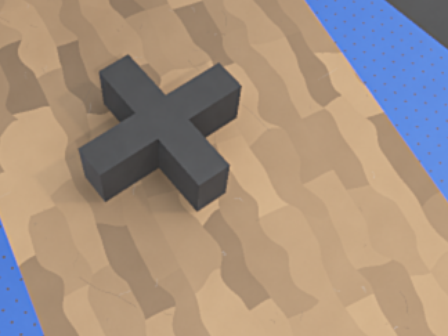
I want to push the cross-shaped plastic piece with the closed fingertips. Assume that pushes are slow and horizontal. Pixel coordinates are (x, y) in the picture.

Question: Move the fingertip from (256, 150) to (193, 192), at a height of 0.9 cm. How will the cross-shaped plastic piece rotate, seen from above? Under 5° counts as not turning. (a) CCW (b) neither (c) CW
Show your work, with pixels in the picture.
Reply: In the picture, it goes mostly left.
The center of mass is at (162, 132). Projected to the push's height, it's at (162, 138).
The push's line passes below the center of mass.
Pushing left, below the center of mass, turns it clockwise.
Answer: c
